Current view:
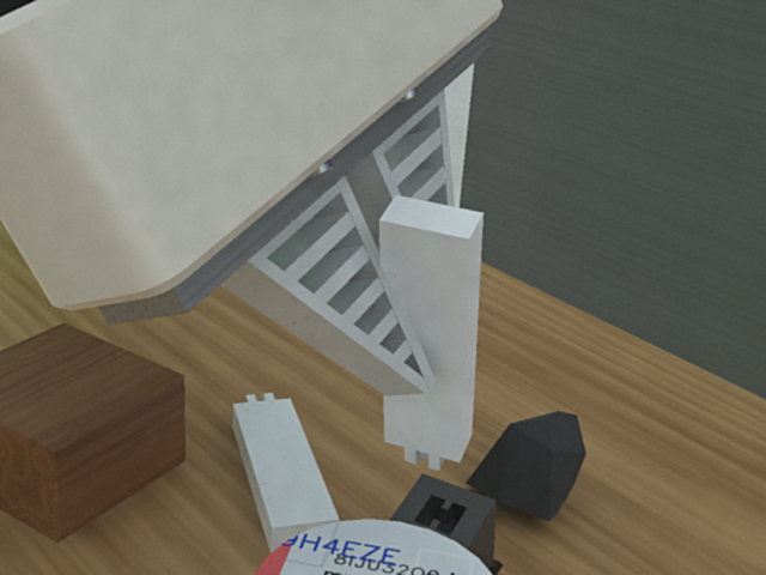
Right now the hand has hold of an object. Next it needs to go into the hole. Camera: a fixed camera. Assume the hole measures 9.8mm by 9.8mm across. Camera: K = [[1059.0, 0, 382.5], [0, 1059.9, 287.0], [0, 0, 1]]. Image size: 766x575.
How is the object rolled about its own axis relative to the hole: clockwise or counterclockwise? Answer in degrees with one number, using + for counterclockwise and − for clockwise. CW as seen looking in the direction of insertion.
7
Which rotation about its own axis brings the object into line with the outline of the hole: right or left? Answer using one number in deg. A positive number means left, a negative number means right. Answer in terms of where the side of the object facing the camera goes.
7
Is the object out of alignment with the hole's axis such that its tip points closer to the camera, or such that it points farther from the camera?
farther
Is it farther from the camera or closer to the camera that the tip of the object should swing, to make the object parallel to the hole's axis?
closer
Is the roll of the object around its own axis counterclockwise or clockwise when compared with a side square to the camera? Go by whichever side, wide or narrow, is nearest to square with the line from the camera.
clockwise
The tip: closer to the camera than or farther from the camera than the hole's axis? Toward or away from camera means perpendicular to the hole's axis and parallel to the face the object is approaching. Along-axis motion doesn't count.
closer
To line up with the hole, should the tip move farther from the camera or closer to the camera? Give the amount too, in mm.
1.4 mm farther
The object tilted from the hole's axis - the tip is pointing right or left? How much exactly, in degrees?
1 degree left
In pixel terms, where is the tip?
(428, 454)
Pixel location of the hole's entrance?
(440, 513)
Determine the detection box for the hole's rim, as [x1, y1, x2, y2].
[414, 495, 466, 533]
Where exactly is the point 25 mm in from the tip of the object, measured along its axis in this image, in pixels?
(429, 377)
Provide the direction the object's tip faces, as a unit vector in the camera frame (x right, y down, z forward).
[0.02, 0.77, 0.63]
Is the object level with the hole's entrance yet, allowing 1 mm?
no
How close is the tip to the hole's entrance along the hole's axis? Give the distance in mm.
21.5 mm
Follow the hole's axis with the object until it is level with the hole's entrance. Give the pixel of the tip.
(428, 518)
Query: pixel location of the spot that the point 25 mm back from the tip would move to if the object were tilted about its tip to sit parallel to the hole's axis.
(427, 372)
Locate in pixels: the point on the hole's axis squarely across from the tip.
(440, 450)
